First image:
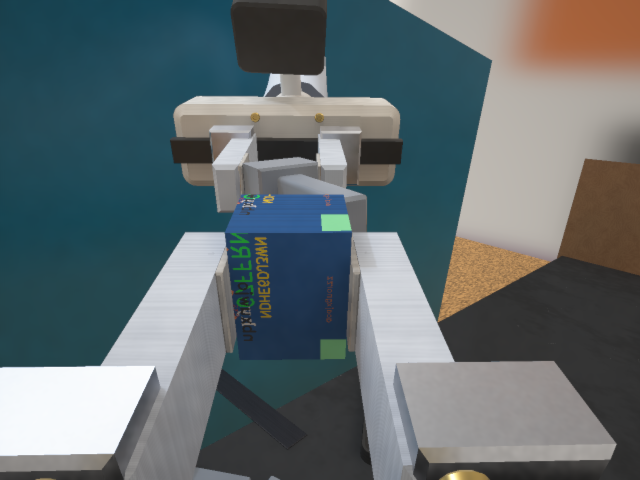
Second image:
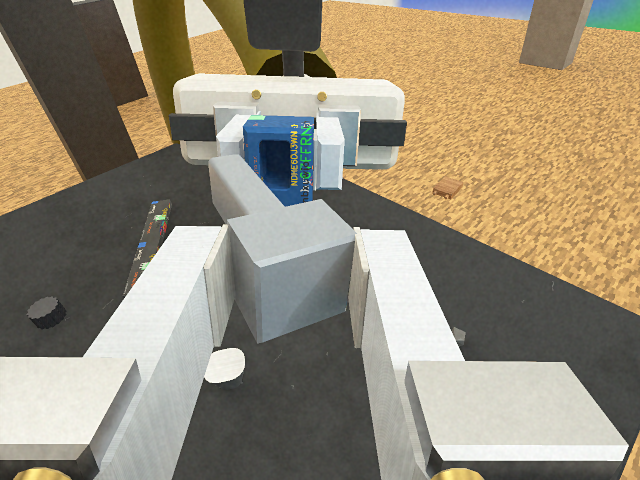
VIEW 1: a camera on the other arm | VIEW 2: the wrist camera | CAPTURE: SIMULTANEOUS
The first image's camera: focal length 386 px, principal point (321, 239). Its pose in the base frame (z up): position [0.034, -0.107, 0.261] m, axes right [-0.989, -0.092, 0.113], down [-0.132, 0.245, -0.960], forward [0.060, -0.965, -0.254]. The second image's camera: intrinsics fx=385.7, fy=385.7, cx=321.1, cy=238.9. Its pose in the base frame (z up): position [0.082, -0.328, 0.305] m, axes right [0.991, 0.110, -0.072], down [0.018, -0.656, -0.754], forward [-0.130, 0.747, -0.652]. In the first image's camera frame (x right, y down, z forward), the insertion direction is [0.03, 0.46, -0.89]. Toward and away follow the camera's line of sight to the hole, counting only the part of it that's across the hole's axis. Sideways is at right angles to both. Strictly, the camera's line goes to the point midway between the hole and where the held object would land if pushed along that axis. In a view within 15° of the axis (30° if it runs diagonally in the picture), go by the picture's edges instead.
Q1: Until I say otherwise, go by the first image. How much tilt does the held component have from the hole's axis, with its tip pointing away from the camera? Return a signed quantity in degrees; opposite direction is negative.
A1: -5
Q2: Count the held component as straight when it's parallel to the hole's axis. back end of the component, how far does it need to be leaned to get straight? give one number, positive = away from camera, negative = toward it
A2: -5°
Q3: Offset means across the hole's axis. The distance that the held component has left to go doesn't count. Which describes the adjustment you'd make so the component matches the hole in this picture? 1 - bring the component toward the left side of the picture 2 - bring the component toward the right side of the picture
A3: 1
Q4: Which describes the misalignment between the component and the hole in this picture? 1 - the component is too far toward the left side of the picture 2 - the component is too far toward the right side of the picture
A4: 2
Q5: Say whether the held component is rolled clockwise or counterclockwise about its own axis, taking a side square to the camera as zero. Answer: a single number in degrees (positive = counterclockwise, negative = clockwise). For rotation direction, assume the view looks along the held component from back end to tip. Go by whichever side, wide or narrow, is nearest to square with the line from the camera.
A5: -30
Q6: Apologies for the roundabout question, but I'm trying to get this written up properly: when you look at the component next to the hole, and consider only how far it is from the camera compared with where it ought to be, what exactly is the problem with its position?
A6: It's too far from the camera
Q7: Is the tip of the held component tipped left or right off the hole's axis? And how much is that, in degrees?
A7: Right, 29°
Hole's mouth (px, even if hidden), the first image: (299, 240)
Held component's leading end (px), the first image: (353, 226)
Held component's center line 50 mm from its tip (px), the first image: (283, 194)
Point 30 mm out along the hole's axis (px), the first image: (301, 198)
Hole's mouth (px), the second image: (275, 165)
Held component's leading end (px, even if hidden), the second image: (225, 179)
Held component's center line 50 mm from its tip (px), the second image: (287, 263)
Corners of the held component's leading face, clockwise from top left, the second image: (210, 159), (236, 155), (239, 196), (215, 201)
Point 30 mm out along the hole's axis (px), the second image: (266, 196)
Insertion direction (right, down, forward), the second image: [-0.02, -0.47, 0.88]
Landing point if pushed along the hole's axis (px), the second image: (231, 168)
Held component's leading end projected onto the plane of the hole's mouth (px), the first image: (358, 244)
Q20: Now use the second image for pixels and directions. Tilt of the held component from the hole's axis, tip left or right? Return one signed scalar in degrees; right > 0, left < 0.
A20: -29
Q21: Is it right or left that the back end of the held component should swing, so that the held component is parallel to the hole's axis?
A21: Left
